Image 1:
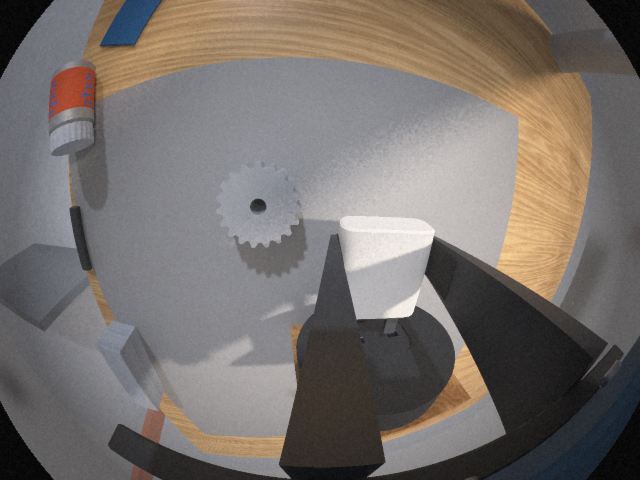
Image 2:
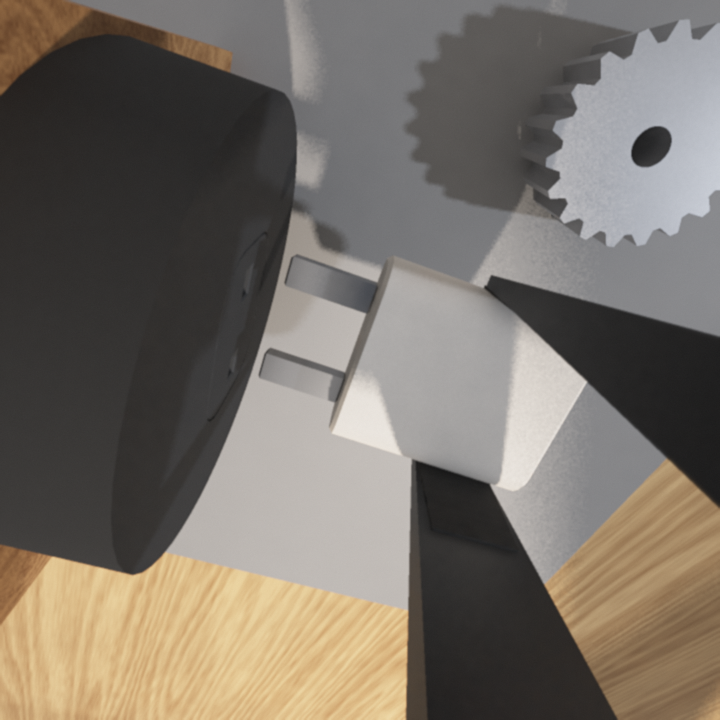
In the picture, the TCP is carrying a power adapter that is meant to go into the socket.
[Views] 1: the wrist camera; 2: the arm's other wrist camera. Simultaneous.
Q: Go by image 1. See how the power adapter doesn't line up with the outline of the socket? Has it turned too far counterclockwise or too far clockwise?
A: clockwise
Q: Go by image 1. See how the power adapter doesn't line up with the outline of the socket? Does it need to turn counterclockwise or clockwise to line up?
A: counterclockwise
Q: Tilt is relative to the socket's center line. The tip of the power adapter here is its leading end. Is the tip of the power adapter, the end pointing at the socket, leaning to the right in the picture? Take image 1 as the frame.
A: No
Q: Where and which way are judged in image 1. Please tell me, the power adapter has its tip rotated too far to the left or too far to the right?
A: Too far to the left.
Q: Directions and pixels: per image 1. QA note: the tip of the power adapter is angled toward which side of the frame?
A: Left
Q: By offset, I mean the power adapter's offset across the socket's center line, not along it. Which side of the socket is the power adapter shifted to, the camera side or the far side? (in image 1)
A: The camera side, 4 mm.
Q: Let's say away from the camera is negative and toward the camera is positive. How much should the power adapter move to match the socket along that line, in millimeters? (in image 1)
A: -4 mm
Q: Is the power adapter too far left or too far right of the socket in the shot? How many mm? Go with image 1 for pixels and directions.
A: Left, 4 mm
